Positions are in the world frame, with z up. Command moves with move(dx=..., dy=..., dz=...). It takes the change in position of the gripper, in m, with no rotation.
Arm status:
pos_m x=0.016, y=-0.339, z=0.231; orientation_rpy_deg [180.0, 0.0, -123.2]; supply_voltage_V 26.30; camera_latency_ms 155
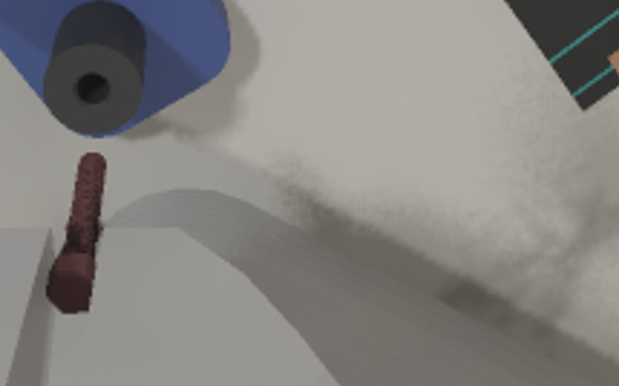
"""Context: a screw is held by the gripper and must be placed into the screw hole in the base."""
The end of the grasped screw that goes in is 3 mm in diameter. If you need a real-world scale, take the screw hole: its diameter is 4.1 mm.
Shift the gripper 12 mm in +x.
move(dx=0.012, dy=0.000, dz=0.000)
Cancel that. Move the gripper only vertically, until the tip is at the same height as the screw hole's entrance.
move(dx=0.000, dy=0.000, dz=-0.018)
